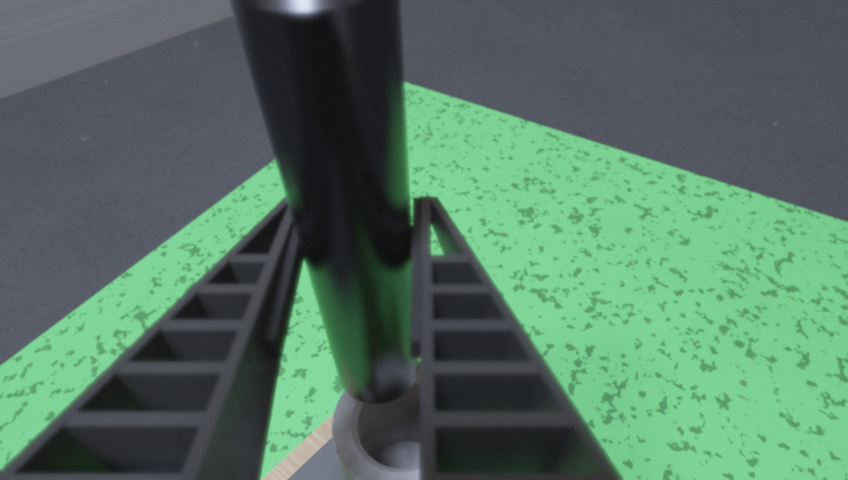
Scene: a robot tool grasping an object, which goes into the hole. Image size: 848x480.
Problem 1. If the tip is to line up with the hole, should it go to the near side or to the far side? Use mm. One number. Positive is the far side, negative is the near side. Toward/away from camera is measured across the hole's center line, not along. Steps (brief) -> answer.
Tip at (379, 369), hole at (402, 419)
Gap along the axis ≈ 10.3 mm
Pushed straight in, it lands at (381, 389)
Its miss has a component of 32.7 px to the far side
Scale that way ≈ 3.72 px/mm
Offset = 32.7 / 3.72 = 8.8 mm
So: -8.8

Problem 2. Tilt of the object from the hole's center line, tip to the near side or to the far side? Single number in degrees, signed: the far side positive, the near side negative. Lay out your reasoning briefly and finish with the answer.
Tip at (379, 369)
50 mm back along its center line: (355, 226)
If it were straight, that would be at (358, 220)
The difference has a component of 4.7 px to the near side
At about 4.01 px/mm, that's 4.7 / 4.01 = 1.2 mm
Its top leans asin(1.2 / 50) = 1° that way, so its tip points to the far side
So: 1

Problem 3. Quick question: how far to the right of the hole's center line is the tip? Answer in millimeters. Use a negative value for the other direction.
-4.1

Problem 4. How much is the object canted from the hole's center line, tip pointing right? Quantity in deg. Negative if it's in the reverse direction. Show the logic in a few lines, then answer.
Tip at (379, 369)
50 mm back along its center line: (355, 226)
If it were straight, that would be at (358, 220)
The difference has a component of 3.9 px left
At about 5.83 px/mm, that's 3.9 / 5.83 = 0.7 mm
Its top leans asin(0.7 / 50) = 1° that way, so its tip points right
So: 1

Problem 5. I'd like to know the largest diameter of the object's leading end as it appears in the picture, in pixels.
66 px

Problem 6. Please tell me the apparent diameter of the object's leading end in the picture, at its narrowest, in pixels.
59 px

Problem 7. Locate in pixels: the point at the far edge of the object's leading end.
(376, 340)

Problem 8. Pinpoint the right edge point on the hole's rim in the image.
(446, 413)
